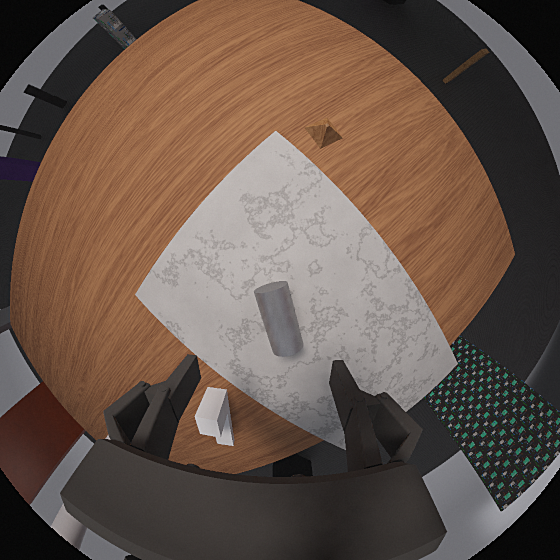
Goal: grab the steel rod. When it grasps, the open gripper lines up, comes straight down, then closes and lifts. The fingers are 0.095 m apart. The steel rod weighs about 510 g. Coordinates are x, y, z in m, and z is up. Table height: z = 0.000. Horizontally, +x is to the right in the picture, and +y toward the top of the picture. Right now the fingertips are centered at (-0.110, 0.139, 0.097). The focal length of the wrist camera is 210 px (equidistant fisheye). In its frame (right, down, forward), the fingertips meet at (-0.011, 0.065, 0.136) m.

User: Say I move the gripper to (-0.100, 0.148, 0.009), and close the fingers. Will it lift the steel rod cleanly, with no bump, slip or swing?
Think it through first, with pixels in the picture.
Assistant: Open fingertips: (235, 313) and (323, 315)
Their height above the table: 0.009 m
Way in: clear.
The fingers overlap it by 0.026 m from their tips.
Width at the pads: 0.041 m
Once gripped, the pads press on it about 5° from head-on.
Weight: about 510 g
Center of mass: (279, 319), 0.001 m horizontally from the middle of where it's gripped
The pads can hold that.
Answer: Yes

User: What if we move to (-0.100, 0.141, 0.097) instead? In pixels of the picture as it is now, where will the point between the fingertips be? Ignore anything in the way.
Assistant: (278, 370)

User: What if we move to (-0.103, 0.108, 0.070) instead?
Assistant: (275, 381)

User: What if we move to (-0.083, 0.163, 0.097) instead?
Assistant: (304, 344)

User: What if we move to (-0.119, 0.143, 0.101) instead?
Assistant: (250, 371)

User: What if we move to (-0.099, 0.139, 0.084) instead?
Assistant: (280, 363)

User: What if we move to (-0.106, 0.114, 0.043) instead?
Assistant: (272, 359)

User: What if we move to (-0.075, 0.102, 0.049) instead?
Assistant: (304, 372)

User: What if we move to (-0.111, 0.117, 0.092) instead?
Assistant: (264, 391)
